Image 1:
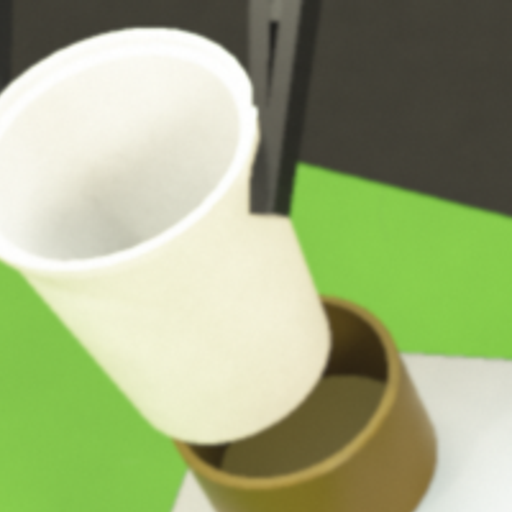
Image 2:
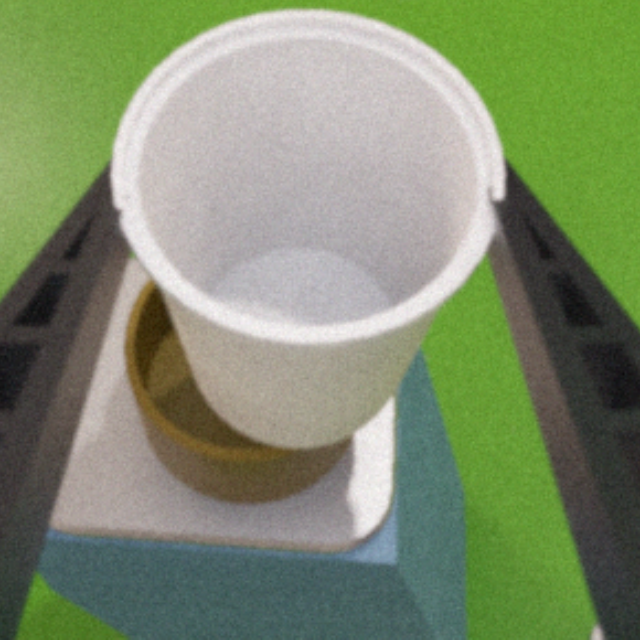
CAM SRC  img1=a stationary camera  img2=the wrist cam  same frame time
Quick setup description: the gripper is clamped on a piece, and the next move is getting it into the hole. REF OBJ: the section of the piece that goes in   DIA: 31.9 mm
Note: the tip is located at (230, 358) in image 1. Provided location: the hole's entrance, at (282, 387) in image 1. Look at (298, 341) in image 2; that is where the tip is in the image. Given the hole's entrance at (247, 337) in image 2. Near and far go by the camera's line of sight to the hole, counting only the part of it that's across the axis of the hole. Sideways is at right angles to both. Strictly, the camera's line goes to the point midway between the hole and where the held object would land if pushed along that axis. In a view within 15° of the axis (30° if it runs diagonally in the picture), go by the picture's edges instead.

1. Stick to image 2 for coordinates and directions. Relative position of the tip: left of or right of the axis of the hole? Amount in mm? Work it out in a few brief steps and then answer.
Tip at (298, 341), hole at (247, 337)
Gap along the axis ≈ 4.3 mm
Pushed straight in, it lands at (298, 353)
Its miss has a component of 50.3 px right
Scale that way ≈ 6.61 px/mm
Offset = 50.3 / 6.61 = 7.6 mm
Final answer: right, 7.6 mm
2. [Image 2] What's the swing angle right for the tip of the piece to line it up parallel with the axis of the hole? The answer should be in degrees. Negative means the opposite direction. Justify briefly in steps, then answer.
Tip at (298, 341)
30 mm back along its center line: (304, 244)
If it were straight, that would be at (300, 246)
The difference has a component of 3.8 px right
At about 7.91 px/mm, that's 3.8 / 7.91 = 0.5 mm
Its rear end leans asin(0.5 / 30) = 1° that way, so its tip points left
Final answer: 1
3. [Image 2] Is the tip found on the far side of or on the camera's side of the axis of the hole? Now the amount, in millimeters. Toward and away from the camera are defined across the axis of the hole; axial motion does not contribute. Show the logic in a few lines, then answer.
Image 2: tip at (298, 341), hole at (247, 337)
Image 1: tip at (230, 358), hole at (282, 387)
Let g be the gap along the axis, d the offset away from image 2's camera, and s the offset to the right in image 2
s ≈ 7.6 mm
In image 2 it looks -1.2 mm out along the axis: 0.4 g + 0.92 d - 0.05 s = -1.2
In image 1 it looks 7.7 mm out along the axis: 0.67 g - 0.62 d + 0.41 s = 7.7
Solving: g = 4.3 mm, d = -2.8 mm
Final answer: camera's side, 2.8 mm
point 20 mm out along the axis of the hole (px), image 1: (239, 308)
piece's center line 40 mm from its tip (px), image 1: (132, 191)
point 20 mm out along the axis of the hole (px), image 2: (243, 279)
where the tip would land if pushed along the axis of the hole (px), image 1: (239, 375)
